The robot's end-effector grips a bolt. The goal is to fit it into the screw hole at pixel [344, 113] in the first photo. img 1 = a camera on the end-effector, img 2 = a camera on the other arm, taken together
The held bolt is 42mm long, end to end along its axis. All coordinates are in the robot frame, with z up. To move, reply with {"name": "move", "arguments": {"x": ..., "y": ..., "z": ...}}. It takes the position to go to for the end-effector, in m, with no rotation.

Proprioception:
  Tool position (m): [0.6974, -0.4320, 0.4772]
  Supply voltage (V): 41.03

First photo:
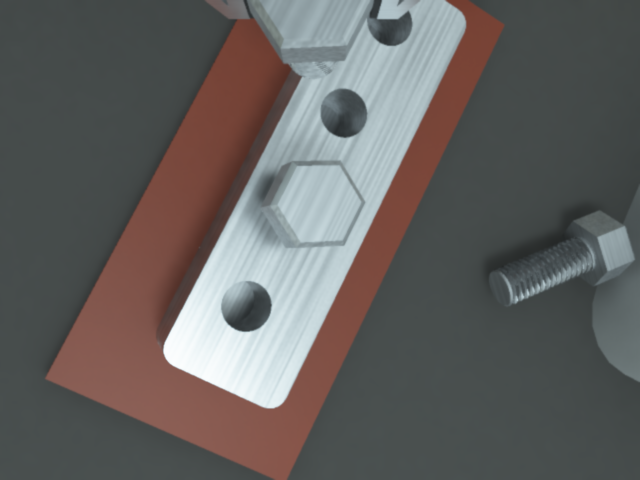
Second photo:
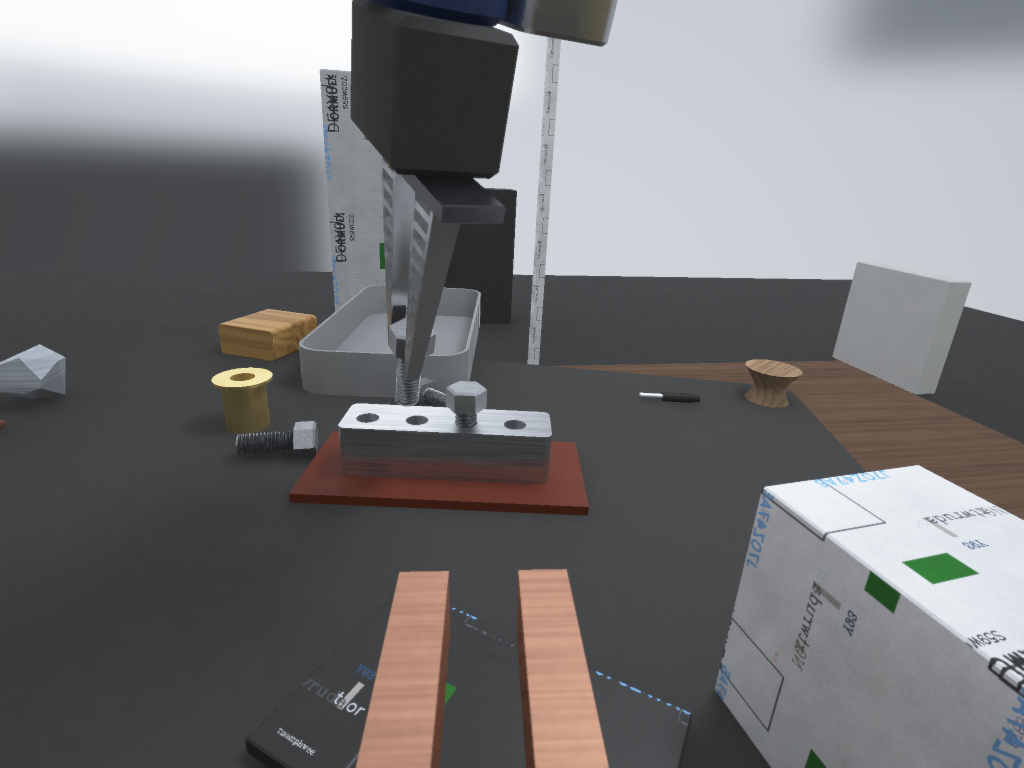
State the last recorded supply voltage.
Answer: 41.03 V

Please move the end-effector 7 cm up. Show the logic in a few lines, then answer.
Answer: Now at [0.6974, -0.4320, 0.4772]
Move by [0.0000, 0.0000, 0.0700]
x: 0.6974 + 0.0000 = 0.6974
y: -0.4320 + 0.0000 = -0.4320
z: 0.4772 + 0.0700 = 0.5472
Answer: {"name": "move", "arguments": {"x": 0.6974, "y": -0.4320, "z": 0.5472}}
